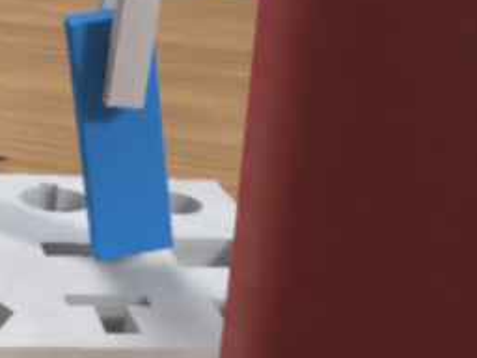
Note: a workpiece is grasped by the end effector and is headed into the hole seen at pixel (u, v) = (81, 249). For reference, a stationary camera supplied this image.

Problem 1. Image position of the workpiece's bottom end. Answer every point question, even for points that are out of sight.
(132, 247)
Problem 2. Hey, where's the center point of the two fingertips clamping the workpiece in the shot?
(114, 94)
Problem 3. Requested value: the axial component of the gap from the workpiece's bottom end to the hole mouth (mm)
5.5
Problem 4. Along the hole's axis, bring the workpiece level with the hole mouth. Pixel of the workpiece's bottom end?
(130, 262)
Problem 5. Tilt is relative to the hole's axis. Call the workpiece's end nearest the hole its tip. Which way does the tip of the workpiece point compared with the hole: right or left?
Right
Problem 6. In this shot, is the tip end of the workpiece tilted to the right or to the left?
It's tilted to the right.
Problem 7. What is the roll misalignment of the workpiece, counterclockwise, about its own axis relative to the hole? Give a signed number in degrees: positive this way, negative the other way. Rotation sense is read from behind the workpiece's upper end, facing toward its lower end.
0
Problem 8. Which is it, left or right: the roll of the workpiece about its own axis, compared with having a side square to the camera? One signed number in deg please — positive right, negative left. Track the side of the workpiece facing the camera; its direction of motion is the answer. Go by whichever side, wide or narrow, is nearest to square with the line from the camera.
+11
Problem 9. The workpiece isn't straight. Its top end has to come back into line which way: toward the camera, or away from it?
away
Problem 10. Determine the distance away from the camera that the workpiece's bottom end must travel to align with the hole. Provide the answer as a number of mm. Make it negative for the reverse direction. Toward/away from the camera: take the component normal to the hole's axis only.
+6.5
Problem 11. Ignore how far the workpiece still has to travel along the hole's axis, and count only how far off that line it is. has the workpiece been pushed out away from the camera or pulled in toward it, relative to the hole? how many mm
pulled in toward the camera, 6.5 mm
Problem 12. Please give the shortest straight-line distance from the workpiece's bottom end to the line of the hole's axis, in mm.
18.8
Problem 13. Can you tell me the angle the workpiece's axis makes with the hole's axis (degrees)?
13
